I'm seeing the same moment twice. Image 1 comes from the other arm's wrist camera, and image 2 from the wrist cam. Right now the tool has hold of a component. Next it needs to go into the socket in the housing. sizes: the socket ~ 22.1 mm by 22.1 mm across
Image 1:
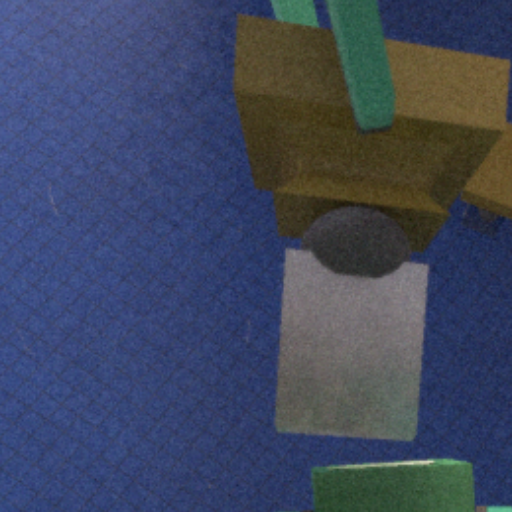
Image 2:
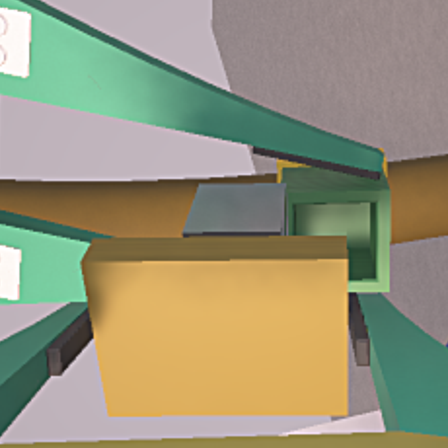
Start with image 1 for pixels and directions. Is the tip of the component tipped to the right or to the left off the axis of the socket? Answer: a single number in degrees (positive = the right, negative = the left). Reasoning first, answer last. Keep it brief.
Tip at (343, 434)
30 mm back along its center line: (355, 255)
If it were straight, that would be at (332, 255)
The difference has a component of 22.7 px to the right
At about 6.04 px/mm, that's 22.7 / 6.04 = 3.8 mm
Its back end leans asin(3.8 / 30) = 7° that way, so its tip points to the left
So: -7

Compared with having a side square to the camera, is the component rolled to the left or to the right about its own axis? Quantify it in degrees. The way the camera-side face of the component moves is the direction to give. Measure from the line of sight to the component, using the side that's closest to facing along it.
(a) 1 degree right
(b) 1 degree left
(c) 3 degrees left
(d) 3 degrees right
d

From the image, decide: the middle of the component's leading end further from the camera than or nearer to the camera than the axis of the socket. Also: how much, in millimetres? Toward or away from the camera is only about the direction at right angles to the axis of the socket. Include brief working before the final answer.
Image 1: tip at (343, 434), socket at (386, 465)
Image 2: tip at (245, 221), socket at (335, 243)
Let g be the gap along the axis, d the offset away from image 1's camera, and s the offset to the right in image 1
s ≈ -7.5 mm
In image 1 it looks 5.6 mm out along the axis: 1.0 g + 0.04 d = 5.6
In image 2 it looks -22.4 mm across the axis (right is positive): 0.99 d - 0.16 s = -22.4
Solving: g = 6.6 mm, d = -23.8 mm
So: 23.8 mm nearer

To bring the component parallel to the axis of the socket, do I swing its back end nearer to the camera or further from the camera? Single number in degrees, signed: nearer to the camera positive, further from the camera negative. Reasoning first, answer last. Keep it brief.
If it were straight, the component would be seen about 90° from end-on
It's seen about 89° from end-on
Its back end leans 90 - 89 = 1° nearer to the camera, so its tip points further from the camera
So: -1

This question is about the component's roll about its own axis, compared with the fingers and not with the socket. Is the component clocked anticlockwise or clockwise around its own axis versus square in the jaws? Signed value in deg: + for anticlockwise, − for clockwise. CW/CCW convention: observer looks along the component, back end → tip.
0

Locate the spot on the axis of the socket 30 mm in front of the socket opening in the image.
(377, 314)

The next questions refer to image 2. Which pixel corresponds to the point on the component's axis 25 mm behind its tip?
(235, 268)

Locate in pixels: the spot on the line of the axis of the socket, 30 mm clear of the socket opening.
(340, 288)

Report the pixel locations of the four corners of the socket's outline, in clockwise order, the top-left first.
(293, 205), (377, 203), (376, 280), (296, 282)

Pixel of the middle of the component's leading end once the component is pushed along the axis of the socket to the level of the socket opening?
(247, 213)

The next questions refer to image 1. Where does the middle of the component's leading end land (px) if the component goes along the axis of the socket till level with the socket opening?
(345, 473)
